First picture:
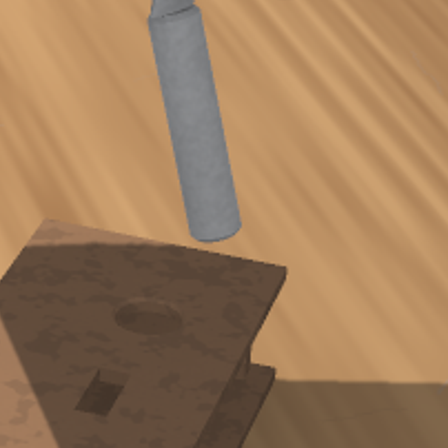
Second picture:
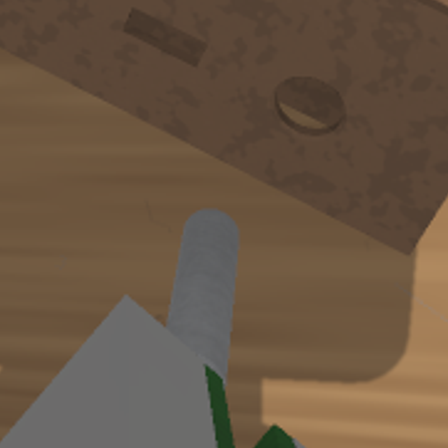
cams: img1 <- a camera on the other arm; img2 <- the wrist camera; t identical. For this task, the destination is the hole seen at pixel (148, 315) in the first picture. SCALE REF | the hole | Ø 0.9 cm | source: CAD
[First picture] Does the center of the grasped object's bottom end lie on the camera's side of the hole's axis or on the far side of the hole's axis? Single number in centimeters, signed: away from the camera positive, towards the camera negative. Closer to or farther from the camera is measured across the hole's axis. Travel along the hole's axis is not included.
-0.73
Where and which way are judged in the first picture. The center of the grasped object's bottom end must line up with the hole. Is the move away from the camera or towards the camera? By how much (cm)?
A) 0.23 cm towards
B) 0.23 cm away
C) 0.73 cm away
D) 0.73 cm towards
C
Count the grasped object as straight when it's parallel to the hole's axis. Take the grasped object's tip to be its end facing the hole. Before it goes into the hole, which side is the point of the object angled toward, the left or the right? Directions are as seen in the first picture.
It's angled toward the right.
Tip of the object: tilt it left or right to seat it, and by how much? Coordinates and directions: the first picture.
Left by 15°
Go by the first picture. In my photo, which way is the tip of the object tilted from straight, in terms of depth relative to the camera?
Toward the camera
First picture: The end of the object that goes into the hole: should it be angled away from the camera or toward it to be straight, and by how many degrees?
Away from the camera, 9°
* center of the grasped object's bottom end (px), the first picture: (216, 234)
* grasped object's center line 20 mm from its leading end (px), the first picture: (187, 86)
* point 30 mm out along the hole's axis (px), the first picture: (164, 115)
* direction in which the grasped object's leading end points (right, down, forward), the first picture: [0.21, 0.90, 0.38]
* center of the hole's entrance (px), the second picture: (308, 109)
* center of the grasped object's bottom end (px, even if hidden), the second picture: (211, 232)
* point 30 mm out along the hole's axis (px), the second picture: (256, 278)
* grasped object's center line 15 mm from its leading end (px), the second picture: (202, 302)
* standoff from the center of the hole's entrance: 1.73 cm
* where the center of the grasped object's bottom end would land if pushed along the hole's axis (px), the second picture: (244, 141)
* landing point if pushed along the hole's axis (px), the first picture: (206, 349)
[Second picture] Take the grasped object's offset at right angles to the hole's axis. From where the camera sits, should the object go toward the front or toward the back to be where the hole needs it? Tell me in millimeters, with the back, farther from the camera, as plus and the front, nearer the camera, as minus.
-8.8 mm
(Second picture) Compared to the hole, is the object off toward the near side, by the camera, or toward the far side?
Toward the far side, 8.8 mm.
